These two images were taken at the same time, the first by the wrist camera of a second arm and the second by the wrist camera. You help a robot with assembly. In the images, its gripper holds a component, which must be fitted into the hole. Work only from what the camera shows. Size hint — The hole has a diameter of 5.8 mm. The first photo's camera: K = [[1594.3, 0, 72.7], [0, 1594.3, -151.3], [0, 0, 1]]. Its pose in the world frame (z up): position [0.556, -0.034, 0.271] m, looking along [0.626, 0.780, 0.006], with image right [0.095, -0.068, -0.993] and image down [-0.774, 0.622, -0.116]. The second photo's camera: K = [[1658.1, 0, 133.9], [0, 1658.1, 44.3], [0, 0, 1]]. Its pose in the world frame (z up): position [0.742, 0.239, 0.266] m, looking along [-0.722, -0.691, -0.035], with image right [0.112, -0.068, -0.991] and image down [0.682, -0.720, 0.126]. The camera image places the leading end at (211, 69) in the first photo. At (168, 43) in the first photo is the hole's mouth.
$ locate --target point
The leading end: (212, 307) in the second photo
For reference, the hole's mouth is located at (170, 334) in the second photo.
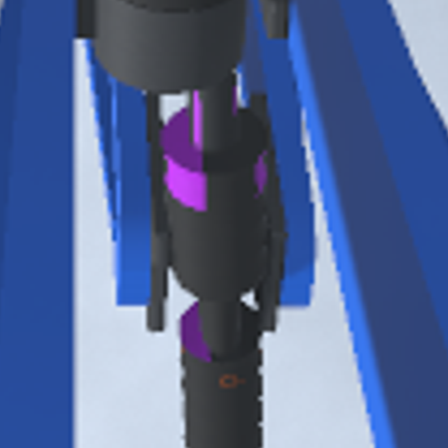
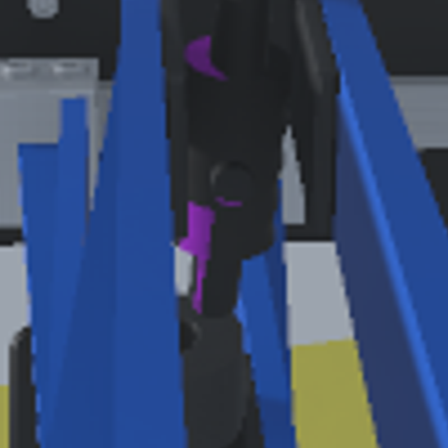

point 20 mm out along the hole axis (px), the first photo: (162, 187)
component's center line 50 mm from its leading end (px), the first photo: (222, 394)
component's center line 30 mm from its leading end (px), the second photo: (239, 40)
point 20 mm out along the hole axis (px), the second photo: (171, 161)
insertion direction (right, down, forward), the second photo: [0.01, 0.90, 0.43]
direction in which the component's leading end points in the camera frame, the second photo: [-0.07, 0.90, 0.43]
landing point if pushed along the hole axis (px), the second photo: (212, 323)
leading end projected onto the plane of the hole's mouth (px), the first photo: (212, 55)
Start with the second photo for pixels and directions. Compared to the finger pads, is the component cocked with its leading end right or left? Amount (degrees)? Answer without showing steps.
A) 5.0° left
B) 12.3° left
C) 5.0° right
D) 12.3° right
A
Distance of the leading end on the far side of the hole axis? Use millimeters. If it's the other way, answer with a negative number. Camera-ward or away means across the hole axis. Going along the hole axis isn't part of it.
2.1
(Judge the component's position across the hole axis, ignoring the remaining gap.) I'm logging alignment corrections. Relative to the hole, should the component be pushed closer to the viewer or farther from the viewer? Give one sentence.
It should be pushed closer to the viewer.
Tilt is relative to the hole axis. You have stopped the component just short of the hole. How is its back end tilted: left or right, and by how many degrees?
Right, 4.1°
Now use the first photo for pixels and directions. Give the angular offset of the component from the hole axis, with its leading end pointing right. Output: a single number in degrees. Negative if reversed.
-4.1
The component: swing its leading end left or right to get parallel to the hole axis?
right
